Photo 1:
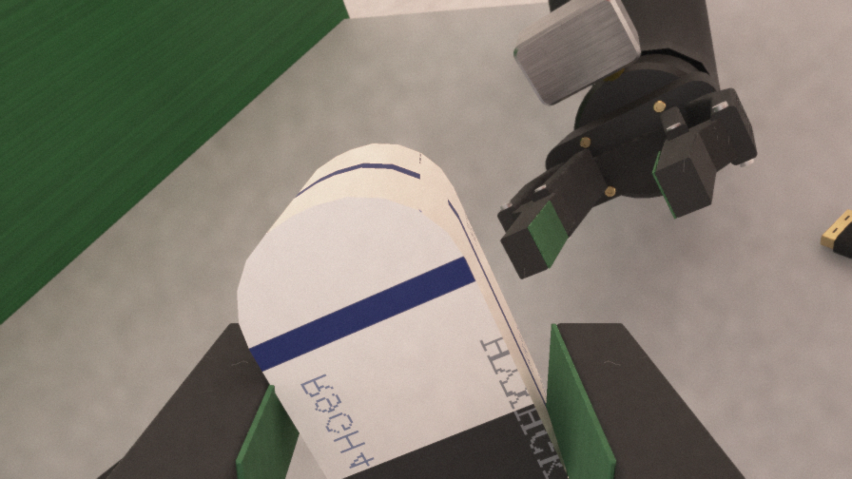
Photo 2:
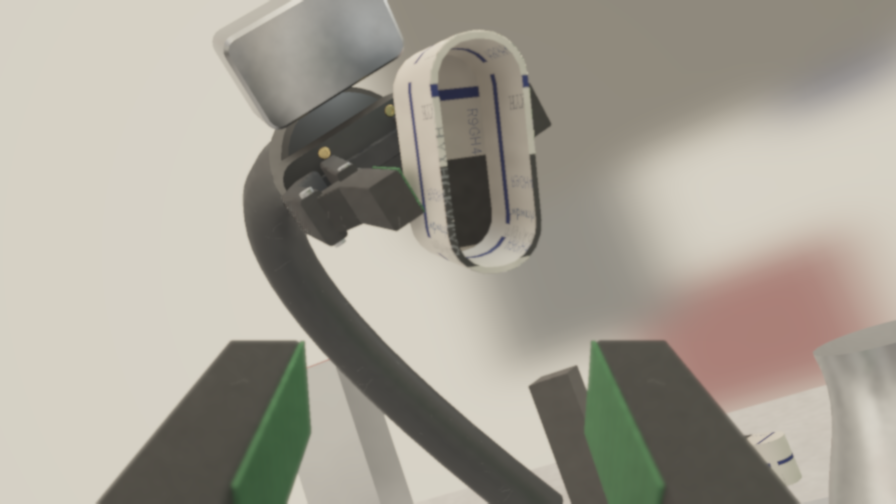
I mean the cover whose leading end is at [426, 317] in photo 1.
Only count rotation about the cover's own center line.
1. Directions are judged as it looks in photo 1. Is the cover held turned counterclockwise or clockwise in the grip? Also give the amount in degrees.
Counterclockwise, 25°

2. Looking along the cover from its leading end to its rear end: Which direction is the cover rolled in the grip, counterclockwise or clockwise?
Clockwise

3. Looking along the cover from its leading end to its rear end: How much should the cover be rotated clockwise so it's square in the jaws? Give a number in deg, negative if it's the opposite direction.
-25
